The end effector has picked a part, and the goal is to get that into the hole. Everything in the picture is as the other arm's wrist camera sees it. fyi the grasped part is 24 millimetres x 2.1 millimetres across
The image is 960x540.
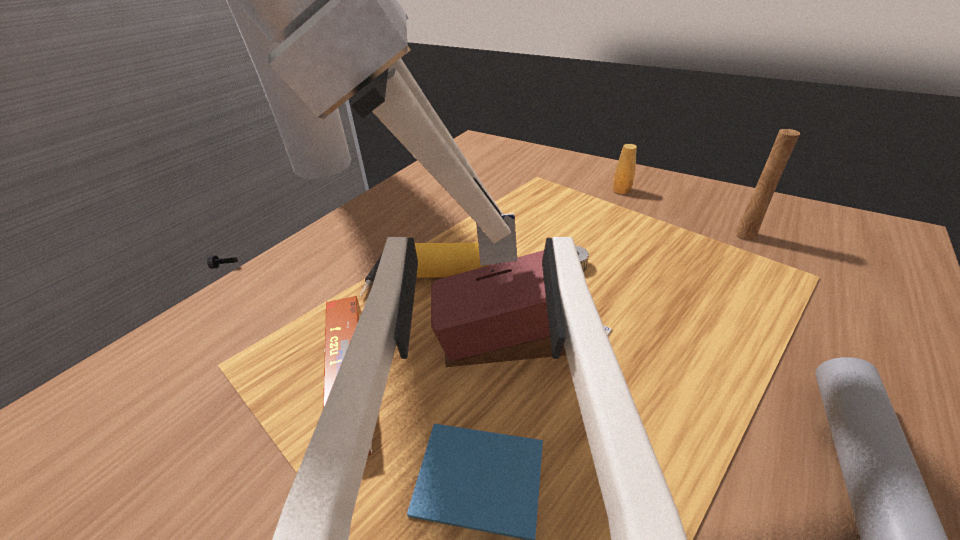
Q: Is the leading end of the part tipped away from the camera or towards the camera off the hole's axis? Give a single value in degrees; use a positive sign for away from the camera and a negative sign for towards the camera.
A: -13

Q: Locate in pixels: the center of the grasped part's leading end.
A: [499, 262]

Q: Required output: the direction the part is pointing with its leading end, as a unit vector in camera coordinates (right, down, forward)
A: [0.10, 0.90, 0.43]

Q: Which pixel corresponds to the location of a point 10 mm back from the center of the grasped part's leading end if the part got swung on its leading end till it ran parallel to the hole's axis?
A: [495, 251]

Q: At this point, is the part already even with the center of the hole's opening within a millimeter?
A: No

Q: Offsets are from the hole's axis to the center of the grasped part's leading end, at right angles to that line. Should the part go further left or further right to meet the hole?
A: left

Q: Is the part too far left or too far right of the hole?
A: right

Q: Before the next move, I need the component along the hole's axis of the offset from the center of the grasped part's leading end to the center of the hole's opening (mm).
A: 13

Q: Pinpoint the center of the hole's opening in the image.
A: [493, 274]

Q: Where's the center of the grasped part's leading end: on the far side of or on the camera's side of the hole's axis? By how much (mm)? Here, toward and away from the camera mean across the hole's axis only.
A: 6 mm to the camera's side

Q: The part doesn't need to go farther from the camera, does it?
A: Yes, it does.
